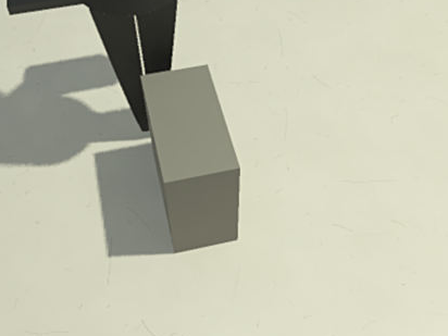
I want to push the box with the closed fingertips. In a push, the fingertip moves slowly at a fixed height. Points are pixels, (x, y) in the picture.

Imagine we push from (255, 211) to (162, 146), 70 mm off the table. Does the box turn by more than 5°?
Yes.
